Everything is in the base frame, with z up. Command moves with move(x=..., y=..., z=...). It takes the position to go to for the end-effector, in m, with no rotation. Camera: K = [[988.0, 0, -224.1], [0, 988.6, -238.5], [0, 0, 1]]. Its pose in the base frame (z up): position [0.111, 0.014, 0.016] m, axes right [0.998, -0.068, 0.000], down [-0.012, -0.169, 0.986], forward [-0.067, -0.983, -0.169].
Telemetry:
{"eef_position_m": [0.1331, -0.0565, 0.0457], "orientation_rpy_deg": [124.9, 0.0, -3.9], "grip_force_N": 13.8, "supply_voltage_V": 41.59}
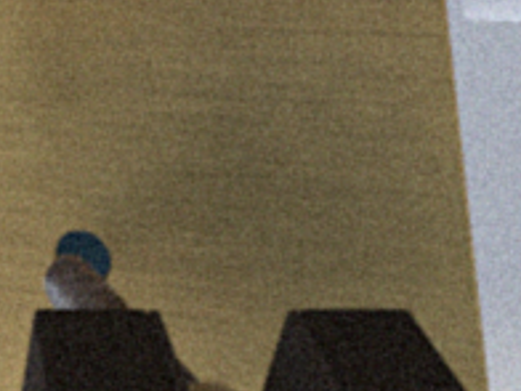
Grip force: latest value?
13.8 N
